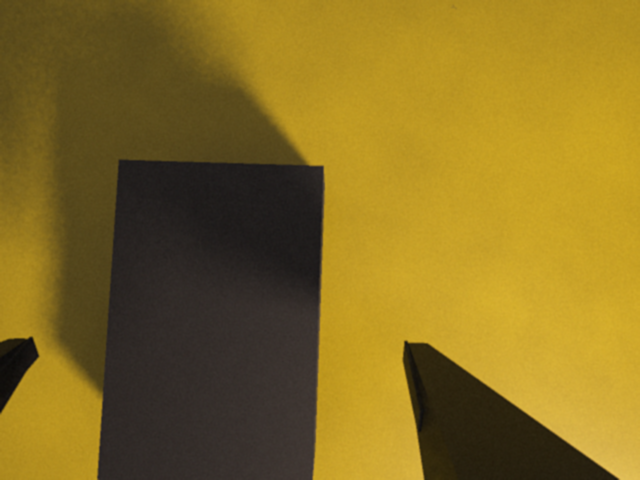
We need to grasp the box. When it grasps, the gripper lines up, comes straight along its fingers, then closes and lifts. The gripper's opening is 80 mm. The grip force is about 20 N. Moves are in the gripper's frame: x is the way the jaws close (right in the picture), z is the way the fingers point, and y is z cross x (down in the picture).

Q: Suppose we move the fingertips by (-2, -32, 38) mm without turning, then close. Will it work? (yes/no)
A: yes

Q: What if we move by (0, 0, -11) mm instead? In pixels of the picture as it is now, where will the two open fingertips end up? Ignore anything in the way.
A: (4, 382) and (411, 388)

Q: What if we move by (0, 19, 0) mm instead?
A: (58, 409) and (397, 414)

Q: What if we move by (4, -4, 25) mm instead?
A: (103, 273) and (407, 275)
